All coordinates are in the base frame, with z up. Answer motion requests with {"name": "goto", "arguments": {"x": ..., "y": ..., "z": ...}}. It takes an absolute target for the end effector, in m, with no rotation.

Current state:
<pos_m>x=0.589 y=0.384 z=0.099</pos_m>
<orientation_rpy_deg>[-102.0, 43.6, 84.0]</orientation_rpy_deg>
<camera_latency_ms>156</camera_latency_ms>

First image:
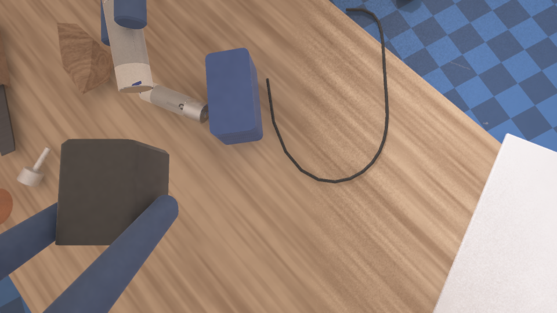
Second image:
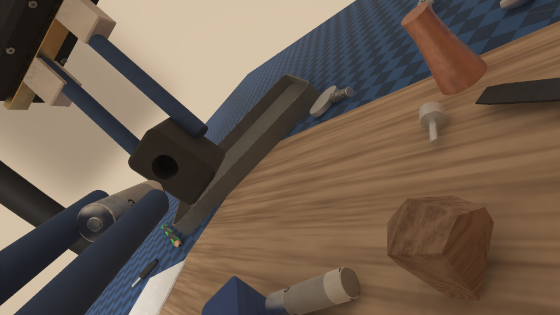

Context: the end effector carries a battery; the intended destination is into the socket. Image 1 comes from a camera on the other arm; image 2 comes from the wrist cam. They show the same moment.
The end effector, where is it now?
x=0.589 y=0.384 z=0.099
